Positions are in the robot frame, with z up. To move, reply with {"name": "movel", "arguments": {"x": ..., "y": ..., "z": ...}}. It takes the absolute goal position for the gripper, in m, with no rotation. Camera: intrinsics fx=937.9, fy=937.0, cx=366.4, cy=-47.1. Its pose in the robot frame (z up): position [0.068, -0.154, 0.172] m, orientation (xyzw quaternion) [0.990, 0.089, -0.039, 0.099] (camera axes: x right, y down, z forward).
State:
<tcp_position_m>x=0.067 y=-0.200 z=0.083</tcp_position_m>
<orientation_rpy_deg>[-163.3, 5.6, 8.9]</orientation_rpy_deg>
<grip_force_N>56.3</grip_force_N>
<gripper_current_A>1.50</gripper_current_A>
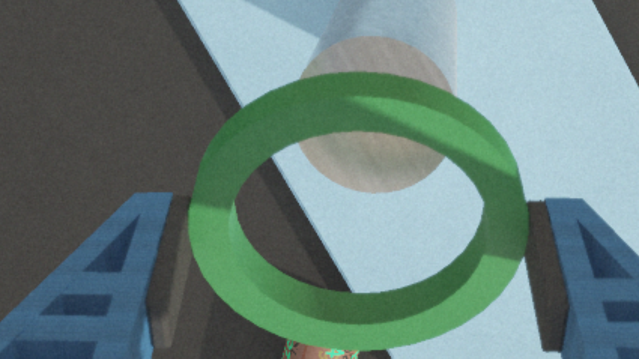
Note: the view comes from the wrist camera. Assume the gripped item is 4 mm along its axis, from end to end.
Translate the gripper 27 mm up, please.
{"name": "movel", "arguments": {"x": 0.067, "y": -0.200, "z": 0.110}}

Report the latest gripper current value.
1.50 A

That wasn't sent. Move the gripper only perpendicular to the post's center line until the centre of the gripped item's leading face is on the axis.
{"name": "movel", "arguments": {"x": 0.066, "y": -0.199, "z": 0.083}}
